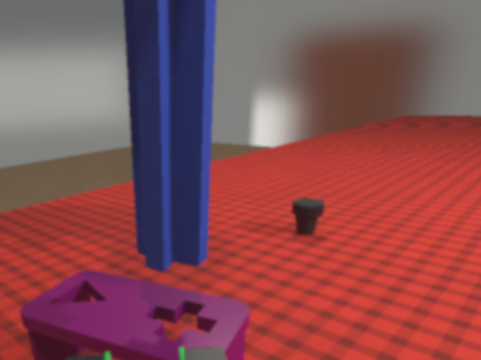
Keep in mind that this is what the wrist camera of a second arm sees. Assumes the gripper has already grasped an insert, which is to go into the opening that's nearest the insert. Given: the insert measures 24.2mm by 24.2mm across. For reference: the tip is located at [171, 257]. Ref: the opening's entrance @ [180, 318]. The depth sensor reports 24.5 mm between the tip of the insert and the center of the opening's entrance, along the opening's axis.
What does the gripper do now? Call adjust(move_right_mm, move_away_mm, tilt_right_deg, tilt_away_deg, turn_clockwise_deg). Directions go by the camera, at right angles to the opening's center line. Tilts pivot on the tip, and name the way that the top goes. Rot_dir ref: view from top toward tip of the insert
adjust(2.4, -1.4, -2, 2, 0)

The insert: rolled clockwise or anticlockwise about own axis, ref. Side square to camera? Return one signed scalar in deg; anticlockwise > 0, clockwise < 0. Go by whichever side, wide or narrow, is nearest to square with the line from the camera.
-27.6

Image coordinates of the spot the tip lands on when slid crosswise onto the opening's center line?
[178, 259]

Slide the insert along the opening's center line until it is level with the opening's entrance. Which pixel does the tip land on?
[174, 316]

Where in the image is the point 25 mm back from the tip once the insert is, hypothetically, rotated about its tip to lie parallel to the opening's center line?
[168, 188]
